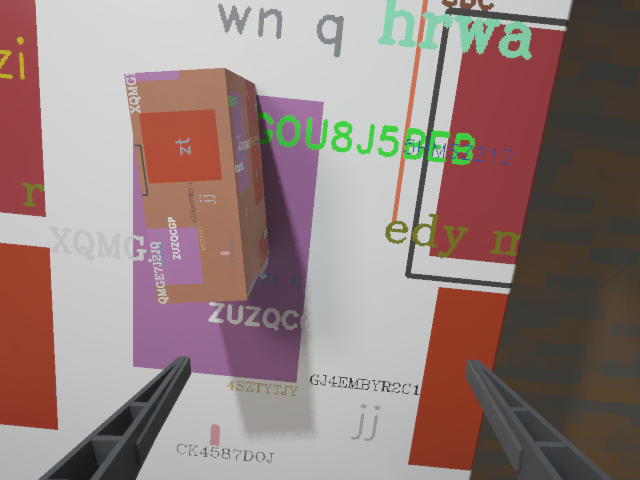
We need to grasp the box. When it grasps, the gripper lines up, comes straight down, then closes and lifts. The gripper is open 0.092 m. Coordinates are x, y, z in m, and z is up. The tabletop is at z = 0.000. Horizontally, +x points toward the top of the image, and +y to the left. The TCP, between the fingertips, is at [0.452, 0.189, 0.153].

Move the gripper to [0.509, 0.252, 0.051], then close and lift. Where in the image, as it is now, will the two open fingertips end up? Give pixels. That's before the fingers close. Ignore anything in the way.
[118, 167] and [294, 167]

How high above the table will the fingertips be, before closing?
0.051 m

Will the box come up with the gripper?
Yes

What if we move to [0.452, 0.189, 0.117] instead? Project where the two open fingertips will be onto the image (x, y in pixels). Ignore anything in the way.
[215, 321] and [440, 323]

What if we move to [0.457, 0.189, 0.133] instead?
[205, 327] and [451, 329]
